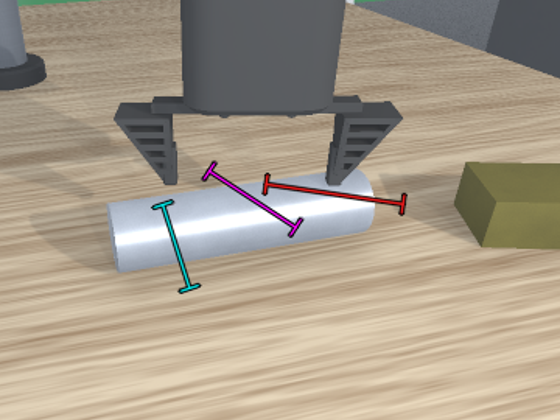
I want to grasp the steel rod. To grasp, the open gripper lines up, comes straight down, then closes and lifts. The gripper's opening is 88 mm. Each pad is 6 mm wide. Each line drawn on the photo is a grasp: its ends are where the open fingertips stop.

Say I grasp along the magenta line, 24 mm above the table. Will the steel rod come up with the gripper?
No.
